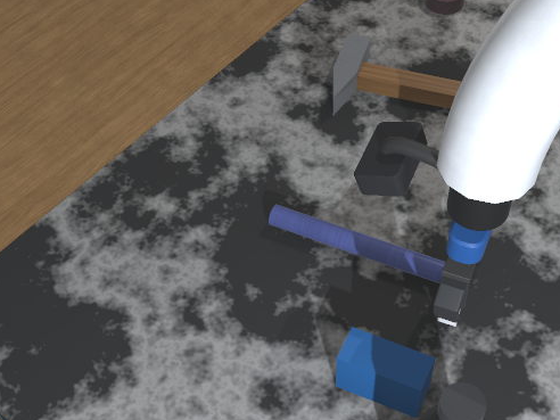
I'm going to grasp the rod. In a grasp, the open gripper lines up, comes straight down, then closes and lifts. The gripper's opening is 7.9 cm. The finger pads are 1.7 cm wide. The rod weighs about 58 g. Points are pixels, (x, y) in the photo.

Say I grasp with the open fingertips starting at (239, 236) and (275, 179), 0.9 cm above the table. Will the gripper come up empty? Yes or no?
Yes
